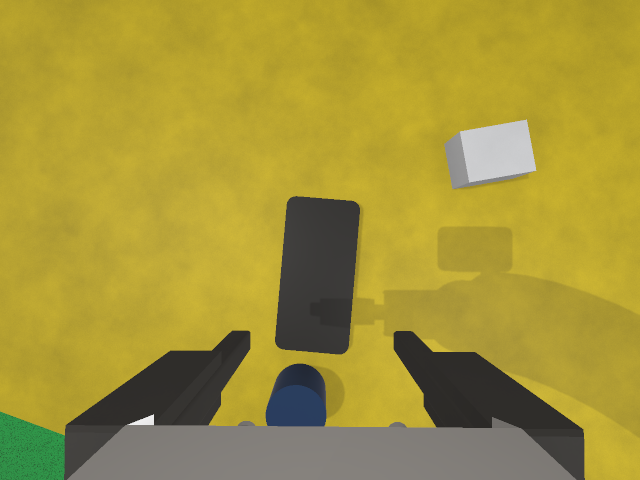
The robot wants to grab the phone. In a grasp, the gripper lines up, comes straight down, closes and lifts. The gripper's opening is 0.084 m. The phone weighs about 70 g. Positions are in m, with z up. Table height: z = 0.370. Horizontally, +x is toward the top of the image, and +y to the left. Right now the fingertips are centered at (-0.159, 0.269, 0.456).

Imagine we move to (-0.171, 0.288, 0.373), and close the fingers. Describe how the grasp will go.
A finger hits the phone on the way in.
